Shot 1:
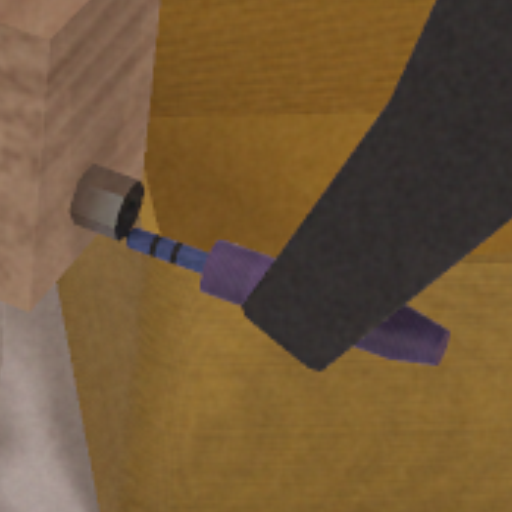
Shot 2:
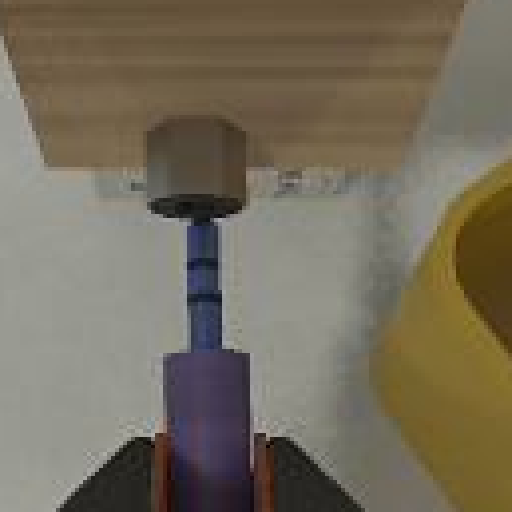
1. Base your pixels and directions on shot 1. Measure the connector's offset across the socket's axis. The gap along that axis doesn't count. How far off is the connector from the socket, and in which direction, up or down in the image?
3.8 mm down
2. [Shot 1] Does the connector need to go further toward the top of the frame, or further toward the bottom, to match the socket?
Further toward the top
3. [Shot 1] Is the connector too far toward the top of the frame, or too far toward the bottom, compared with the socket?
Too far toward the bottom
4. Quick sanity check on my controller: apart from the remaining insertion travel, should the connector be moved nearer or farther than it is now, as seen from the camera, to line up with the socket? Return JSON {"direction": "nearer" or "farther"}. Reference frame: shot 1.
{"direction": "nearer"}
